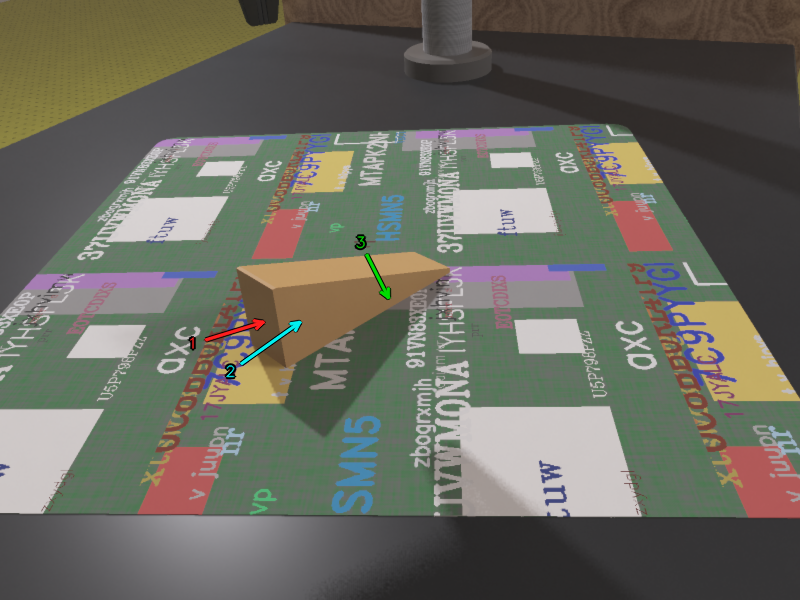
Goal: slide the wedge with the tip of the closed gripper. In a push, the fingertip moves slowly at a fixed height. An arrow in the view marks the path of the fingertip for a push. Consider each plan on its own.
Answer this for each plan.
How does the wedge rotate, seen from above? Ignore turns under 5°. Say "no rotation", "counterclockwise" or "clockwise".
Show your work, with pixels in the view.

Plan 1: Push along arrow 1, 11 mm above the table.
Center of mass: (329, 295)
Path: (206, 339) to (263, 322)
The line of the push goes through the center of mass.
That leaves almost no lever to turn it.
Answer: no rotation

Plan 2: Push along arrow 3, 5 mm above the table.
Center of mass: (329, 295)
Path: (366, 255) to (388, 297)
Looking along the push, its line passes 30 mm left of the center of mass.
Pushing on the left turns it clockwise.
Answer: clockwise
